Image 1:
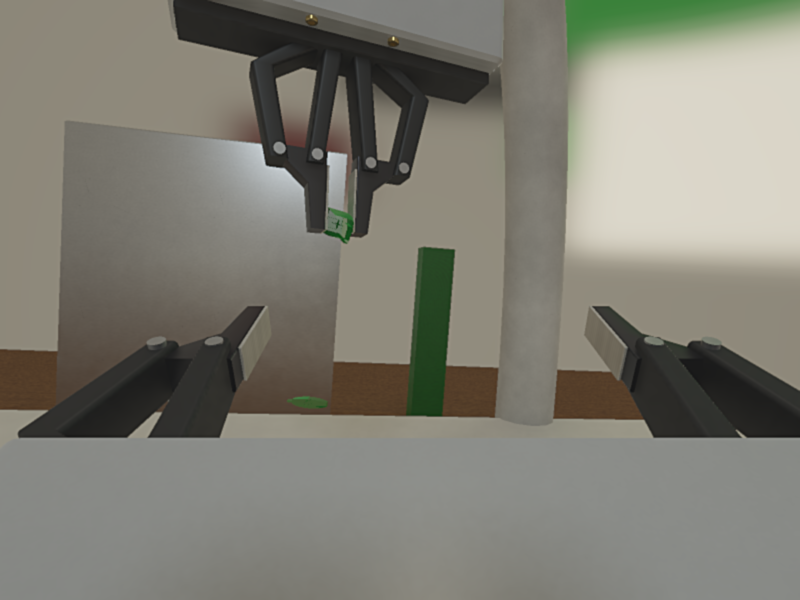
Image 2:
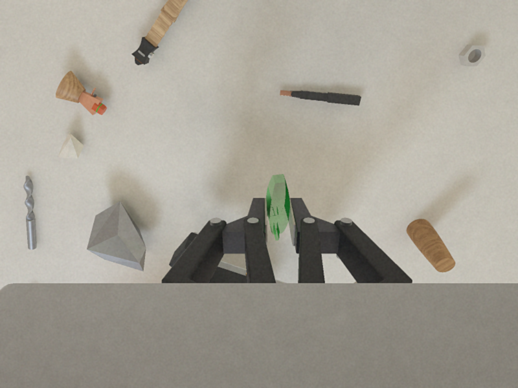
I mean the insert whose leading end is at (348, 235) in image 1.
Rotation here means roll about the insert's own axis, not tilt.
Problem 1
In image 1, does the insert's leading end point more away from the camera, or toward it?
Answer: toward

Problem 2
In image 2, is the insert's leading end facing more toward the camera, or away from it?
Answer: away
